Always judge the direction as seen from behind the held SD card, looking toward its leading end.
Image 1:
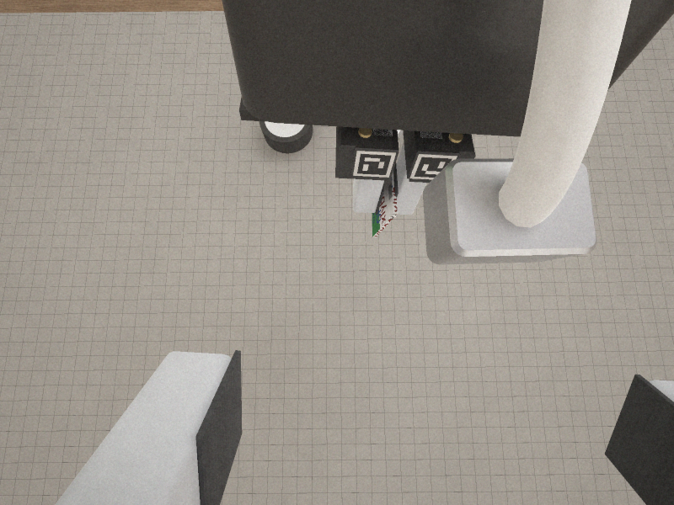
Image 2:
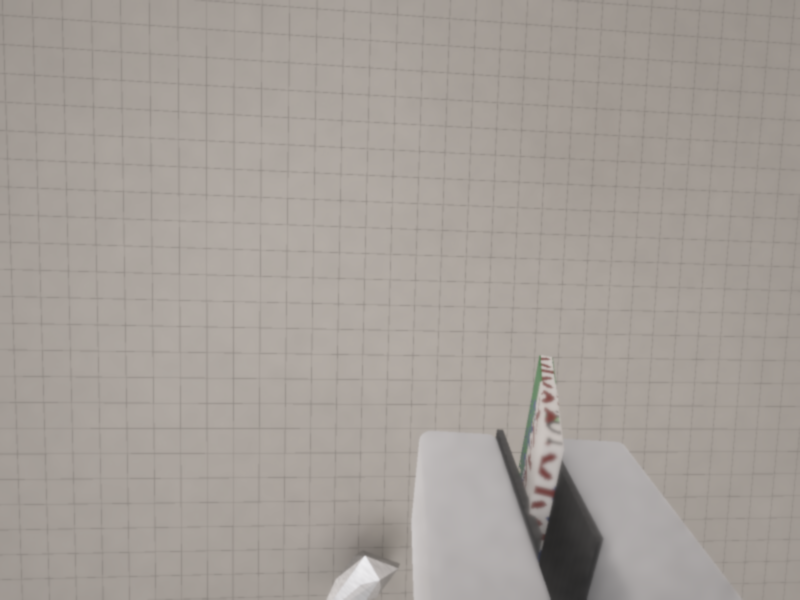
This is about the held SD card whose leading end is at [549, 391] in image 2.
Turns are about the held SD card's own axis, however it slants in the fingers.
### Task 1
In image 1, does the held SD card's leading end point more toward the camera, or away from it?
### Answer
toward

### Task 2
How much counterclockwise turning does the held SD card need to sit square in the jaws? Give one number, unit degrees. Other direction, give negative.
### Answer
-16
